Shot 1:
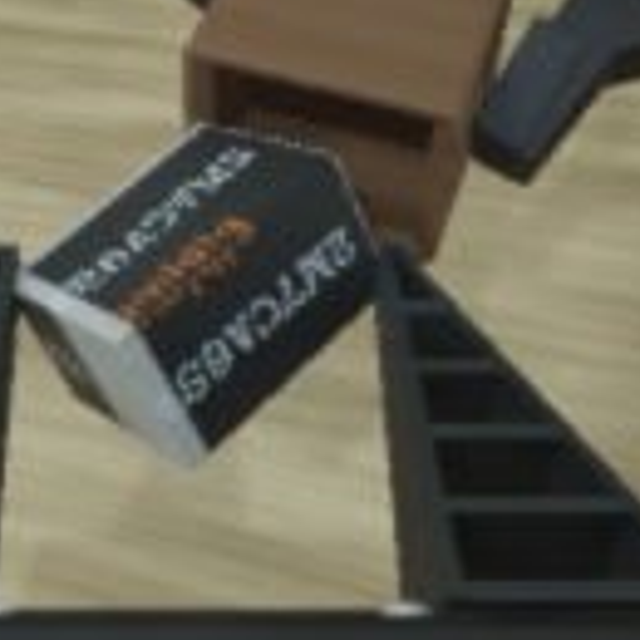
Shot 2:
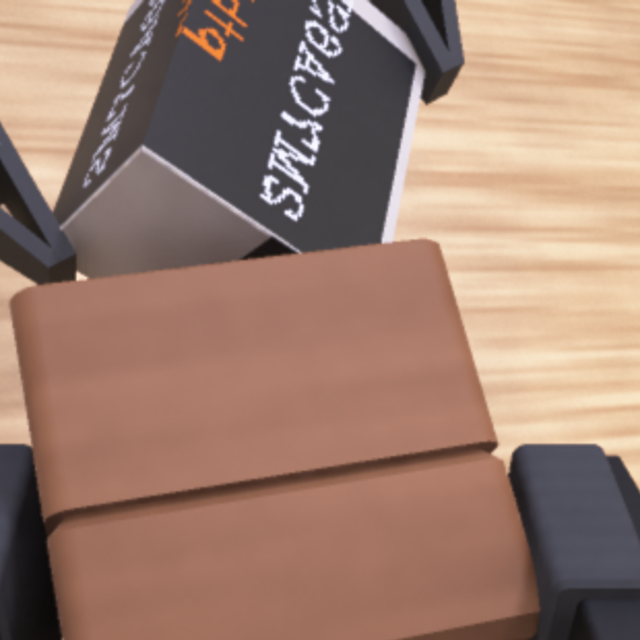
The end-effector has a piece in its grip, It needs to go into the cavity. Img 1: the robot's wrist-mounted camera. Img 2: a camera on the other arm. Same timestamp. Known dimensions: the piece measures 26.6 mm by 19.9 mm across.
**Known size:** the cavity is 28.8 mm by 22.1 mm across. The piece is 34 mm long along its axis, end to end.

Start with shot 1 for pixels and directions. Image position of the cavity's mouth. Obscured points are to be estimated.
(311, 162)
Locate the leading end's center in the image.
(293, 200)
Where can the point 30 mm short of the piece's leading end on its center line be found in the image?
(119, 351)
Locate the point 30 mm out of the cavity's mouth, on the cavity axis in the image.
(231, 340)
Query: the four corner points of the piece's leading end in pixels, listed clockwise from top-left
(201, 121), (335, 153), (392, 284), (259, 239)
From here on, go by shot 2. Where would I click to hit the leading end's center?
(206, 279)
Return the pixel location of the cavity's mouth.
(219, 340)
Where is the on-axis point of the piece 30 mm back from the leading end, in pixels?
(269, 57)
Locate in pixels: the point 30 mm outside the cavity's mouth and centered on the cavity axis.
(160, 74)
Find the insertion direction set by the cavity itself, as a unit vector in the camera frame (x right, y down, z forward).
[0.21, 0.94, -0.28]
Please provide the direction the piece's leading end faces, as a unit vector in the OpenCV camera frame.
[-0.20, 0.88, -0.43]
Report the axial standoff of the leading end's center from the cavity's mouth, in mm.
6.7 mm
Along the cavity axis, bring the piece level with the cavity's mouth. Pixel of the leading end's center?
(220, 342)
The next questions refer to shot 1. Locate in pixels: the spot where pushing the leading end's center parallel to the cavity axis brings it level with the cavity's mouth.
(310, 163)
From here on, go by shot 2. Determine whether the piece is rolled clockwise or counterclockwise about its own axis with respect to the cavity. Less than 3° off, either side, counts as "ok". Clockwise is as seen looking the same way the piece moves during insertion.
Counterclockwise
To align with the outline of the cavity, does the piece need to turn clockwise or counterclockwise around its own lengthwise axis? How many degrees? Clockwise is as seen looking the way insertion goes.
Clockwise, 30°
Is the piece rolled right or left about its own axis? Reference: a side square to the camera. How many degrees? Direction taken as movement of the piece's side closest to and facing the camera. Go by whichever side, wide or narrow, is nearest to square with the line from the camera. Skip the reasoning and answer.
Right, 24°
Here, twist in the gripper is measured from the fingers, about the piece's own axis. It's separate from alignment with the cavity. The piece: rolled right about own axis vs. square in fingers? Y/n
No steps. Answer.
Yes
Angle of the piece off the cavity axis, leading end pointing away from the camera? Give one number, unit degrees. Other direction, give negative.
-11
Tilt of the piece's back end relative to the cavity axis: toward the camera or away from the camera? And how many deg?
Away, 11°
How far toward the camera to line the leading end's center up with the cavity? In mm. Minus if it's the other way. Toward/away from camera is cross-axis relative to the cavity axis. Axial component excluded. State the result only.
0.4
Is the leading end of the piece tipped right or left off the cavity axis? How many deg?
Left, 23°
